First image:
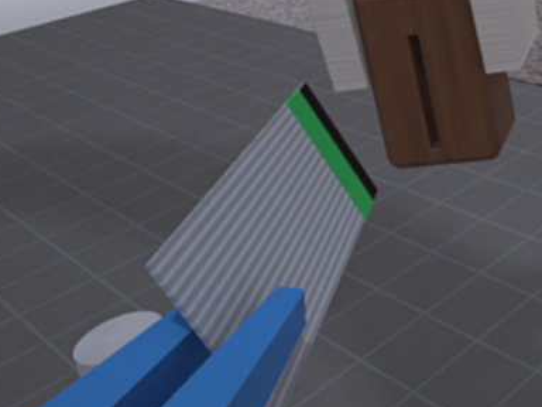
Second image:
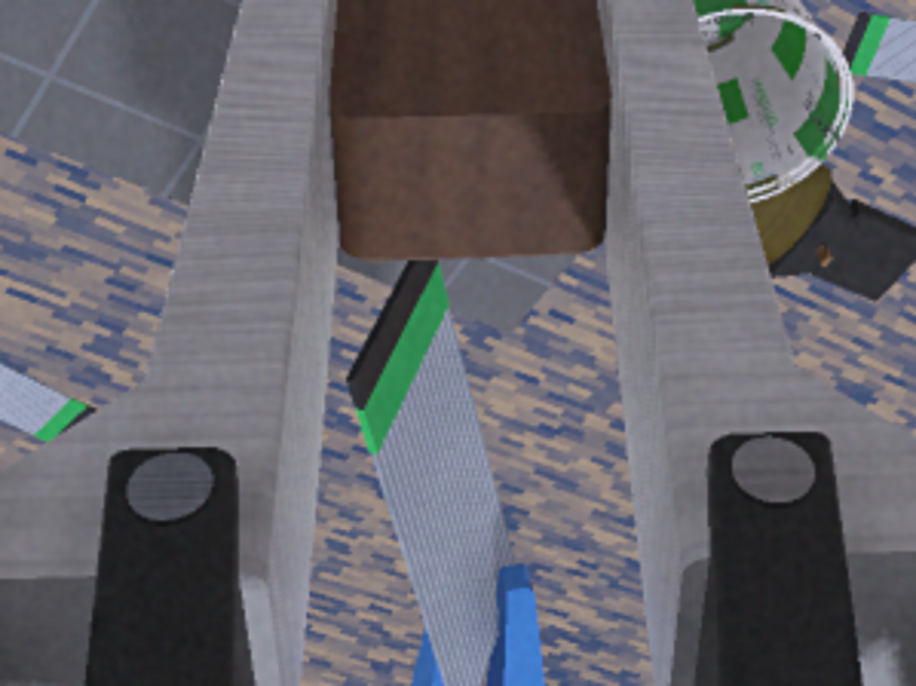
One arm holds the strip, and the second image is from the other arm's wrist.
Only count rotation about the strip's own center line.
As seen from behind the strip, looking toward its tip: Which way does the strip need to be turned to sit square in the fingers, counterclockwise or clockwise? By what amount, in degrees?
clockwise, 32°
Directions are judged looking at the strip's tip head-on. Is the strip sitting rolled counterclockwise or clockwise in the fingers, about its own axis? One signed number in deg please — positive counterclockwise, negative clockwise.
-32
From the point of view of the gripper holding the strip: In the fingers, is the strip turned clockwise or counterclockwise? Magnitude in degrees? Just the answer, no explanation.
counterclockwise, 32°
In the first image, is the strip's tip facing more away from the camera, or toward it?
away
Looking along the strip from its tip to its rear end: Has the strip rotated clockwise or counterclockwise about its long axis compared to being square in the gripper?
clockwise
